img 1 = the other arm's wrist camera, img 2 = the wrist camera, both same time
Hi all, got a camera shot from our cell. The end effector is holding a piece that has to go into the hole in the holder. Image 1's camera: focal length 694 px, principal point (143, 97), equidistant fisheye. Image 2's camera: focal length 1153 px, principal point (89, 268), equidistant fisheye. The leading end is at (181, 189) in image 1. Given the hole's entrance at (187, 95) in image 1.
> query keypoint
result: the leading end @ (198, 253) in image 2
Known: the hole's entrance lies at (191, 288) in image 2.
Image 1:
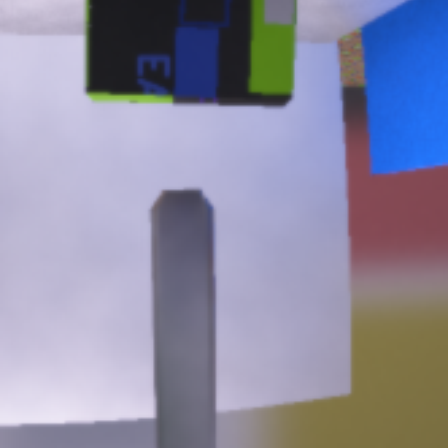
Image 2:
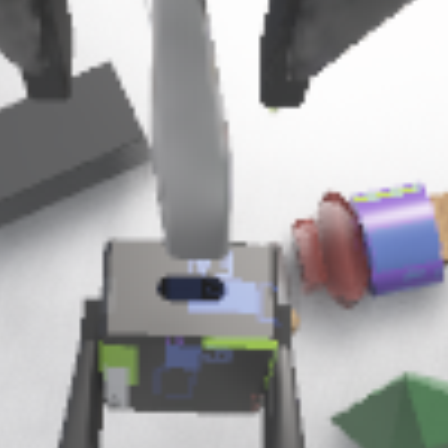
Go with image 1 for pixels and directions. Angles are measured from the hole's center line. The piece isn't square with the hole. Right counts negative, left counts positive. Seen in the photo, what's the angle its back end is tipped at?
-3°
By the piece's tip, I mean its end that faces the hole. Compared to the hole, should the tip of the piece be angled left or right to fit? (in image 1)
Right.
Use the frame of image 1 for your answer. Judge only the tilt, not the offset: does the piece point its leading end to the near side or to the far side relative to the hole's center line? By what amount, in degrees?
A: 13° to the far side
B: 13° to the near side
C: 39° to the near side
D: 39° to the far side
A
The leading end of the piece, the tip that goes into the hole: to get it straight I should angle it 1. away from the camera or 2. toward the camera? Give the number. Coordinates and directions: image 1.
2
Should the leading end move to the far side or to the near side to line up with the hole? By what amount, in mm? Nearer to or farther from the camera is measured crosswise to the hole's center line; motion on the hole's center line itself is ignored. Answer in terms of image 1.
Far side, 1 mm
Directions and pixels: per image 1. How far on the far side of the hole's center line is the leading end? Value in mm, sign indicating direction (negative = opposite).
-1
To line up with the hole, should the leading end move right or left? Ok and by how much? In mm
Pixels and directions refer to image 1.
Right, 1 mm
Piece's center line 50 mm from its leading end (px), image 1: (185, 417)
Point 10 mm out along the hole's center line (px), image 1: (185, 143)
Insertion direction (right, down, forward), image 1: [0.02, -0.99, -0.14]
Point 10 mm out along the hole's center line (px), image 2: (193, 268)
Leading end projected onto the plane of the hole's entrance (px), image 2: (194, 294)
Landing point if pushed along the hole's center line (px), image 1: (184, 96)
